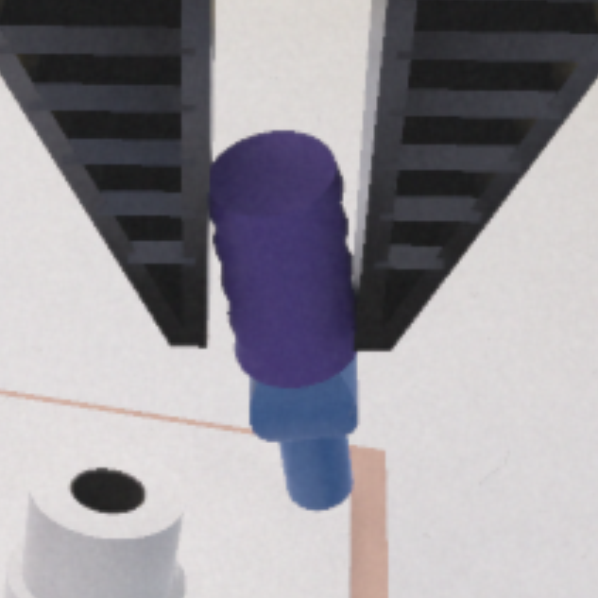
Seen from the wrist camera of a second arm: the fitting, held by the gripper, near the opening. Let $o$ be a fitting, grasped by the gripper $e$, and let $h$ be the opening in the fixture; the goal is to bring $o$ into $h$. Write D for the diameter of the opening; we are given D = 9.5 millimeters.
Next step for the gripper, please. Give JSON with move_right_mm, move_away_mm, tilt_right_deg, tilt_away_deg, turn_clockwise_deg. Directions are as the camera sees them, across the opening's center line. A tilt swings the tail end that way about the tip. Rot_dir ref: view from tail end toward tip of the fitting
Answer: {"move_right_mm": -27.0, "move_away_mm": -3.9, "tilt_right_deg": 15, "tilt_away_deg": 16, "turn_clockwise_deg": 0}
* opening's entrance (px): x=108, y=490
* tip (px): x=320, y=486
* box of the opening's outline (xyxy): [71, 469, 144, 512]
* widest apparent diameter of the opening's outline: 72 px
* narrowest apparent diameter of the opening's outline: 42 px
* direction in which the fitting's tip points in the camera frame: [0.18, 0.58, 0.80]
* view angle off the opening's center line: 54°
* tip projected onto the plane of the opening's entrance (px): x=314, y=510
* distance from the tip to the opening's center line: 27.3 mm
